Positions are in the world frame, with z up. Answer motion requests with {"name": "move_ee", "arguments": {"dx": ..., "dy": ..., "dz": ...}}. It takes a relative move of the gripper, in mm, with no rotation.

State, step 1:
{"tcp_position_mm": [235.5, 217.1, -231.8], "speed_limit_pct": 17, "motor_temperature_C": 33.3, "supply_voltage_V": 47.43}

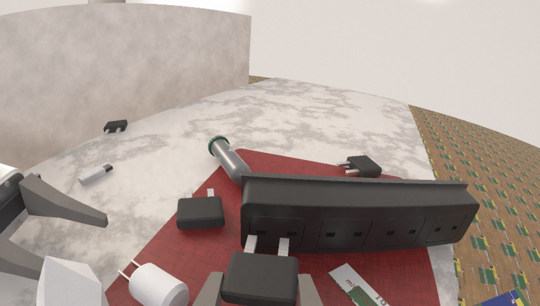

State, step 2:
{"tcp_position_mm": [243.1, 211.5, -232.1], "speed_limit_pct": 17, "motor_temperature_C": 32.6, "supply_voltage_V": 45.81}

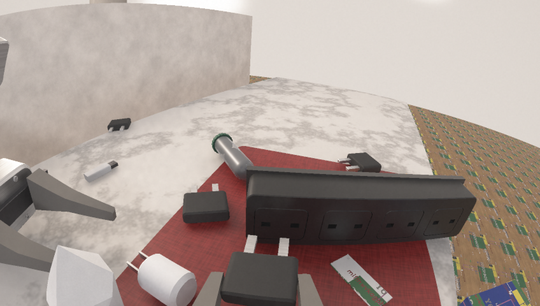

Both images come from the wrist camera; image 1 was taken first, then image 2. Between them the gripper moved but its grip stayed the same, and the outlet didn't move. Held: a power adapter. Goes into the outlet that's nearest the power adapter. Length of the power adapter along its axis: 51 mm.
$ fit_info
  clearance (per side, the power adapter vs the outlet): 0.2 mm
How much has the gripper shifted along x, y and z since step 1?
[7.6, -5.6, -0.3]
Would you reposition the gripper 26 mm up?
{"name": "move_ee", "arguments": {"dx": 0.0, "dy": 0.0, "dz": 26.0}}
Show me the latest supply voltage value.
45.81 V
